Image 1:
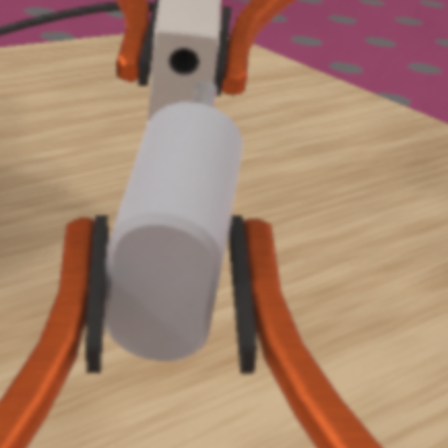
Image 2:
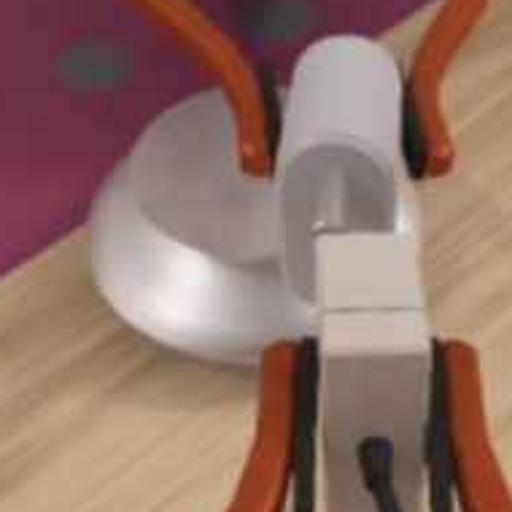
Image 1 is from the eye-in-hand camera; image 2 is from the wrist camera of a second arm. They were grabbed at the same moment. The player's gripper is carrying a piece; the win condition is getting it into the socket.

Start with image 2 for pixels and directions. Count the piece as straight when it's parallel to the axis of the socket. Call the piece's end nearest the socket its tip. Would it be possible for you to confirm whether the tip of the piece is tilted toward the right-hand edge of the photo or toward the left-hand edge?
It is tilted toward the left-hand edge.
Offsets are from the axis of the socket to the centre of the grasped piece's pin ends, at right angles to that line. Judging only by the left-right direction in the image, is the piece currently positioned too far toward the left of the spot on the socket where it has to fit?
Yes
